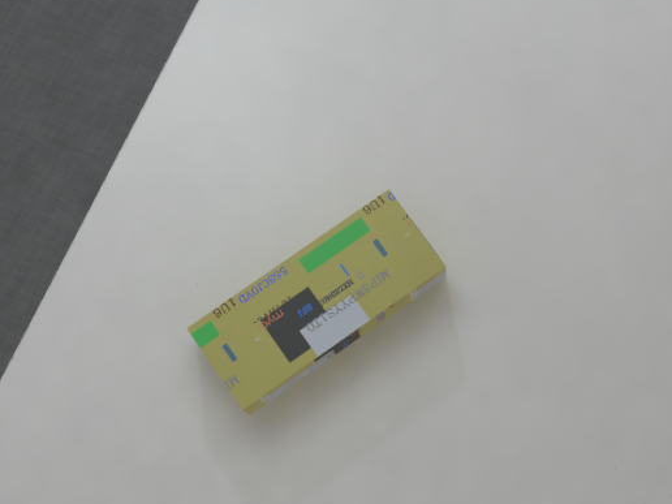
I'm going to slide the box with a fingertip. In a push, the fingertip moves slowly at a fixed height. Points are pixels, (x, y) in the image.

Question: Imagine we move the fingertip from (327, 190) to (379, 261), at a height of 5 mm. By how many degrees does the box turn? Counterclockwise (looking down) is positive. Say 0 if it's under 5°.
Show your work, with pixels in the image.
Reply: In the image, it goes mostly down.
The center of mass is at (319, 302).
The push's line passes right of the center of mass.
Pushing down, right of the center of mass, turns it clockwise.
Answer: -23
